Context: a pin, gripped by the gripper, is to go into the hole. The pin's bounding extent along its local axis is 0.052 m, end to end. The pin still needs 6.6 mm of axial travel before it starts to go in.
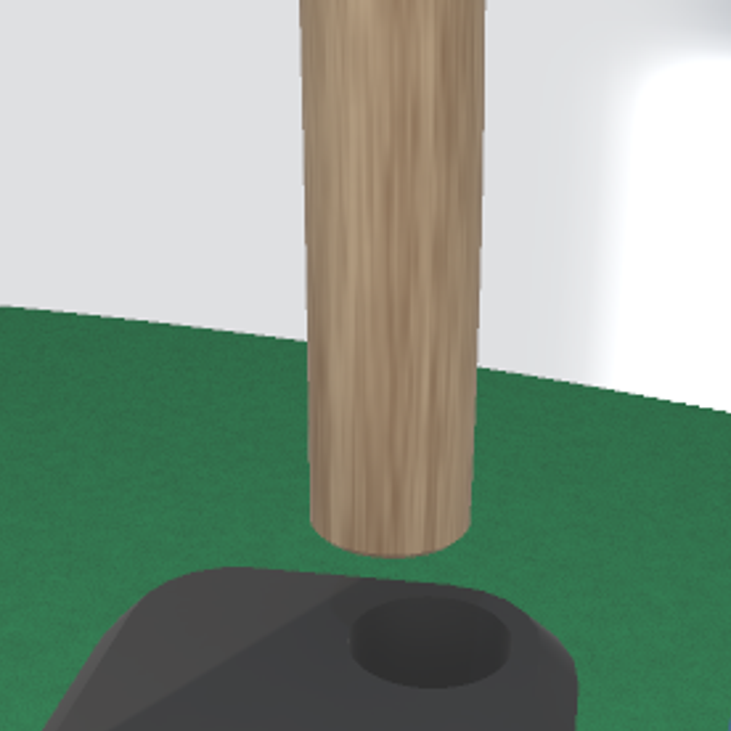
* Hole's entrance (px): [430, 639]
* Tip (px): [389, 524]
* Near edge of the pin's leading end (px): [388, 558]
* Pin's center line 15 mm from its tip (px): [393, 255]
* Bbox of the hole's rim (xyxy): [347, 596, 512, 688]
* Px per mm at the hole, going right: 17.7
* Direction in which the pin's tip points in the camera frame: [0.04, 0.85, 0.53]
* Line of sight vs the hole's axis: 56.5°
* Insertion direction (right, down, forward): [0.06, 0.83, 0.55]
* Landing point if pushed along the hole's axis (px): [389, 626]

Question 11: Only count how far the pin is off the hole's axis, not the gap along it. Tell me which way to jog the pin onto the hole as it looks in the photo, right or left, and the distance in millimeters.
Right, 2.3 millimeters

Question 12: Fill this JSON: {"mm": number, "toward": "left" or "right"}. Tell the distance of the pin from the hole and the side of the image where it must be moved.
{"mm": 2.3, "toward": "right"}

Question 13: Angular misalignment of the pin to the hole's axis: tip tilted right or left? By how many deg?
1.0° left

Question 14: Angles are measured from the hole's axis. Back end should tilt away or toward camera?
toward

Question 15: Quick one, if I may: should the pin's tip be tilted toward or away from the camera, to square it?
Away

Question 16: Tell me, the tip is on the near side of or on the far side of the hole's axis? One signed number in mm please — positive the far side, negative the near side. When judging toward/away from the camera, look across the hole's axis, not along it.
1.3
